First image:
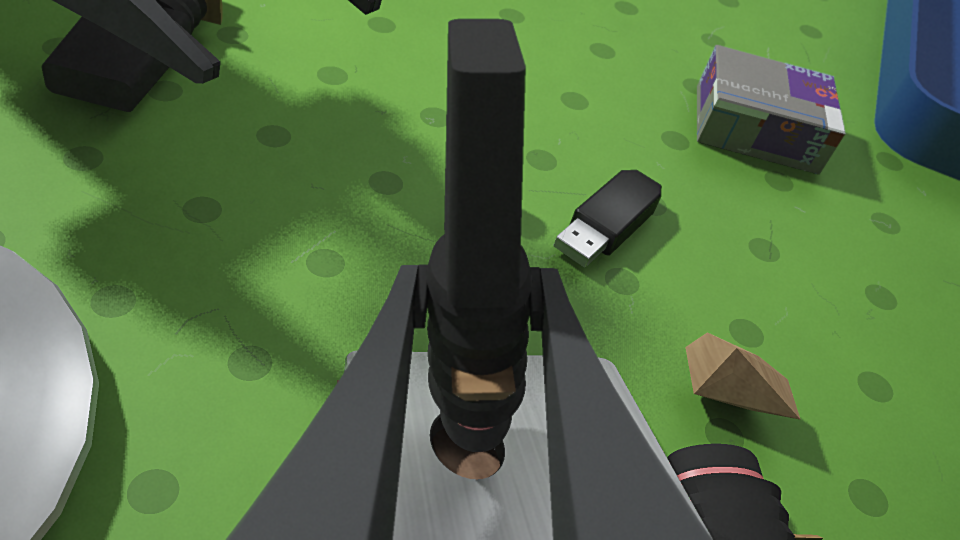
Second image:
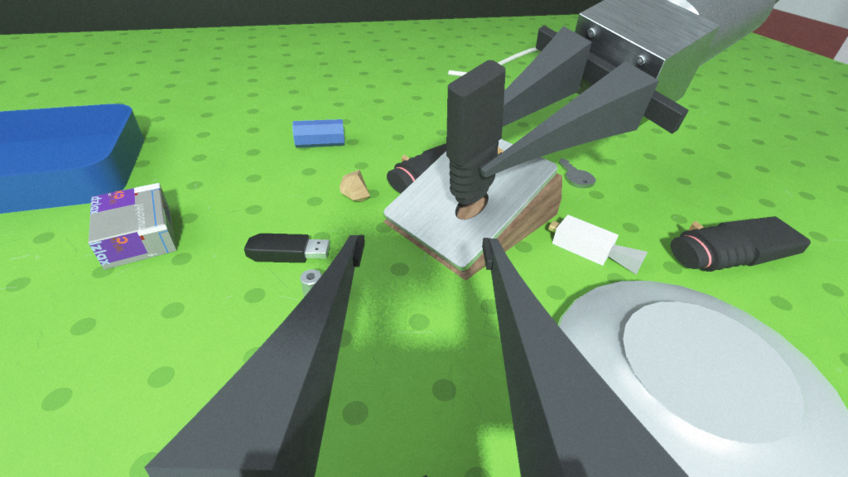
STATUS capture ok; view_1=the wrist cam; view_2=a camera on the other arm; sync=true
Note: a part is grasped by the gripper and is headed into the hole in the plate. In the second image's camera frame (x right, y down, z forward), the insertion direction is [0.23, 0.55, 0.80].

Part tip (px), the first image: [475, 414]
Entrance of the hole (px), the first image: [467, 441]
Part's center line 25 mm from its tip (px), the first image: [478, 315]
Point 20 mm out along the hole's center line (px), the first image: [480, 362]
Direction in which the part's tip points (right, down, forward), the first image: [-0.02, 0.85, 0.53]
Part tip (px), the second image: [472, 191]
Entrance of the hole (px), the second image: [471, 204]
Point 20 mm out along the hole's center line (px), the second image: [466, 182]
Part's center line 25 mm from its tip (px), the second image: [473, 162]
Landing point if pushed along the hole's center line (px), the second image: [474, 201]
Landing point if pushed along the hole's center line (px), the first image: [470, 449]
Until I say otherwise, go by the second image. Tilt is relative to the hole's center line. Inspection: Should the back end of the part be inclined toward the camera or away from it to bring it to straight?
The back end should be inclined 2° away from the camera.
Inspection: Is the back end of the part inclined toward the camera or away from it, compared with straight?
The back end is inclined 2° toward the camera.
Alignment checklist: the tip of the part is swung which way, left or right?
left
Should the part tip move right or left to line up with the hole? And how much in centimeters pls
Left, 0.20 cm
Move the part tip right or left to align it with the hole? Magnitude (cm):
Left, 0.20 cm
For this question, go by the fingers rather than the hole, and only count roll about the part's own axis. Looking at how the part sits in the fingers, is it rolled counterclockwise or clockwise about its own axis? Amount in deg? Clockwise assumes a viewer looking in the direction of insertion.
Counterclockwise, 4 degrees
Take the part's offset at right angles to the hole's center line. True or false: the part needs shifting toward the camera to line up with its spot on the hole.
True
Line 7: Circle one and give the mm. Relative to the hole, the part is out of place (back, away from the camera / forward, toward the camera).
Back, away from the camera, 1.9 mm
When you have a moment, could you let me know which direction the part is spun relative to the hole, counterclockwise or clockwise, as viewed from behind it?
Clockwise
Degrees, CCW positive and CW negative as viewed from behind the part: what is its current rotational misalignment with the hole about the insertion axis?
-6°
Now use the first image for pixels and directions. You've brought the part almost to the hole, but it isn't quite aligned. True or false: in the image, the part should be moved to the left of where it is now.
True
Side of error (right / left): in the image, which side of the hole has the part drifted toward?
Right
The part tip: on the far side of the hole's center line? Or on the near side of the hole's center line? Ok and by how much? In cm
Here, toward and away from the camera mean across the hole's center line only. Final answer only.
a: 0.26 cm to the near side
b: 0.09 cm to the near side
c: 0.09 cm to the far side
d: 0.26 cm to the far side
a
